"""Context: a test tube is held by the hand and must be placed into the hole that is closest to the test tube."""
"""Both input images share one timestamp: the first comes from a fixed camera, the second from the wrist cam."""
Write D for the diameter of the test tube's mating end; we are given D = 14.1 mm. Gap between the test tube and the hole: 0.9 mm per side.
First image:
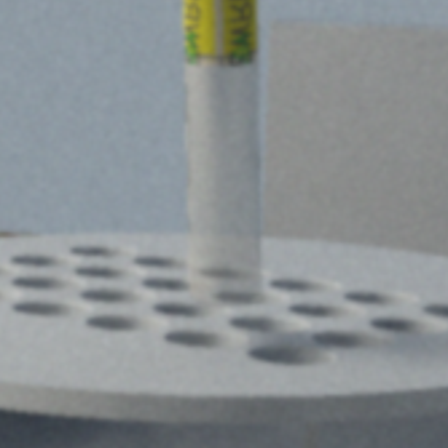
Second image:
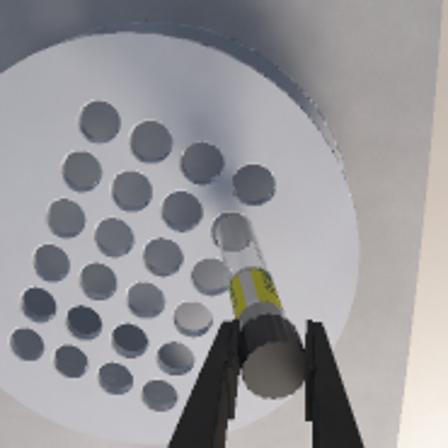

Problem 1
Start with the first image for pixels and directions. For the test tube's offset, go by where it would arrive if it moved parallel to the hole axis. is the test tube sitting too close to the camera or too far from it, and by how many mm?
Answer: too close to the camera, 2.9 mm
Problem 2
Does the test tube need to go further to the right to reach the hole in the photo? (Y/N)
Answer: N
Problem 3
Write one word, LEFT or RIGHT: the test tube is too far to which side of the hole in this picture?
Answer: RIGHT
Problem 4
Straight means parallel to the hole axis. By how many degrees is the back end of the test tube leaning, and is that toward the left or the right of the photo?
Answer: 3°, toward the left.
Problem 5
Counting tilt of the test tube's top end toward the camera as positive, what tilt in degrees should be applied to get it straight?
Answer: -10°
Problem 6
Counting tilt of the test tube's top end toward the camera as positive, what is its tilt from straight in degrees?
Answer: 10°
